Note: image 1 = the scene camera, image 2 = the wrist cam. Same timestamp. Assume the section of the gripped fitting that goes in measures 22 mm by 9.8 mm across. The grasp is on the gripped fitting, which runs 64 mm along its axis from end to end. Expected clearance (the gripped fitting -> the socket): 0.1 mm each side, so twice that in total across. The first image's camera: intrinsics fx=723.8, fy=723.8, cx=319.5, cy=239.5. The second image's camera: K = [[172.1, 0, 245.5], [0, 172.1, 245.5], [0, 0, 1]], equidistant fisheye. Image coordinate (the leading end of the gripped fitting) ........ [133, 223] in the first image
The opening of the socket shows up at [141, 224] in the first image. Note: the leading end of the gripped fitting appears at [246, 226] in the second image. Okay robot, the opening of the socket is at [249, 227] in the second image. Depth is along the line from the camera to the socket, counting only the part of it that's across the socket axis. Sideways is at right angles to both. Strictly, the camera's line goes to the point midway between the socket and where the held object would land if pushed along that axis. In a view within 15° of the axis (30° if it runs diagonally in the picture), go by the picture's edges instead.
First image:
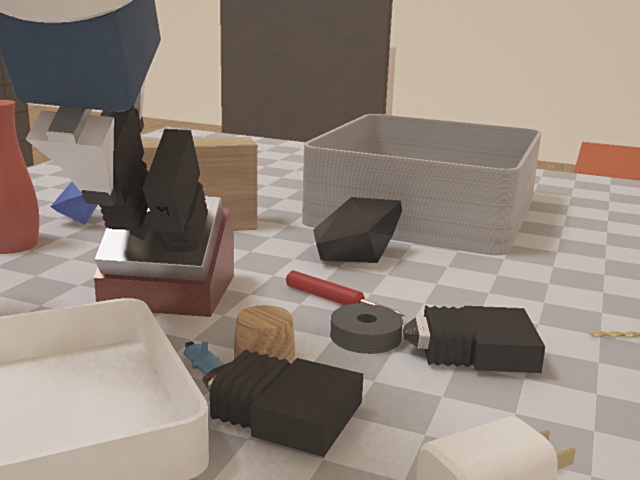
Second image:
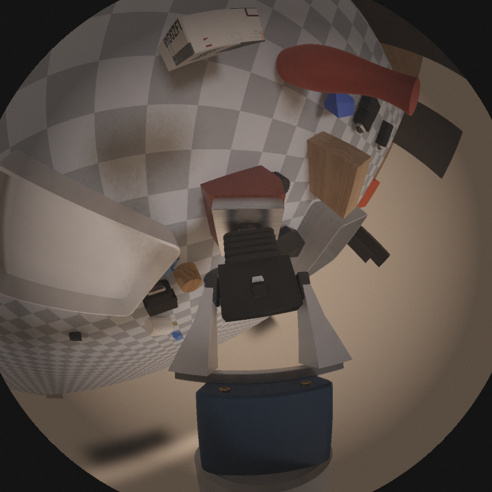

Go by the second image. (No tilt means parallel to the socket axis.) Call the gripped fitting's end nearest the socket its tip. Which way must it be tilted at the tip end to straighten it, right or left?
right
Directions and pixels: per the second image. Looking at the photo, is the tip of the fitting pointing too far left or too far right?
It's pointing too far left.
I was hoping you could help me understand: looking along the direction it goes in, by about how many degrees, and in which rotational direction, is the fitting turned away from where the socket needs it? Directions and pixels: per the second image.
3° counterclockwise
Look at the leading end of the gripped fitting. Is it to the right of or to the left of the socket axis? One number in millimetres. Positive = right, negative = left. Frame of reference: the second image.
-1.9
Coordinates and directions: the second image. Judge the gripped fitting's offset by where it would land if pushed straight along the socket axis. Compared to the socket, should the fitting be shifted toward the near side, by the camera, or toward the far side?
Toward the far side, 3.4 mm.
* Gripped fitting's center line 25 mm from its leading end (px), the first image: [124, 189]
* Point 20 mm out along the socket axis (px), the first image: [133, 200]
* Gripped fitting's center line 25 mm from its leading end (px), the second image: [252, 255]
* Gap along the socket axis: 2.6 mm
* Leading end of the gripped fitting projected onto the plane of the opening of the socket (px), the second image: [246, 224]
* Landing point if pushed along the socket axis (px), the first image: [134, 226]
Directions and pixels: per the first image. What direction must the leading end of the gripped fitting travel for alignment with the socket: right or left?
Right
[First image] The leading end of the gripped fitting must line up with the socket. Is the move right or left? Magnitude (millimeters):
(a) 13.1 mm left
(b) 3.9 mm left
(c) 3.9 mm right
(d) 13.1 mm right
c
